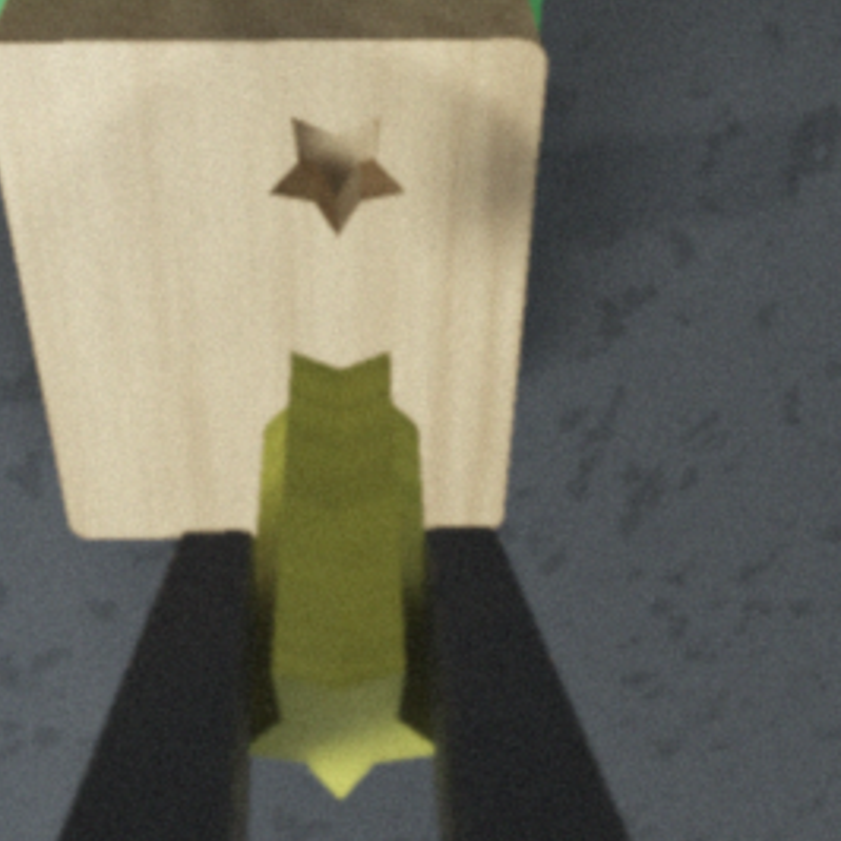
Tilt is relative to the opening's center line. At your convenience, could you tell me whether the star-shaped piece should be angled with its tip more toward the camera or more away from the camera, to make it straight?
Toward

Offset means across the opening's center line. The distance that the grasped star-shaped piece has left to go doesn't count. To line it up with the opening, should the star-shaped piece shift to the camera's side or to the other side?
the camera's side
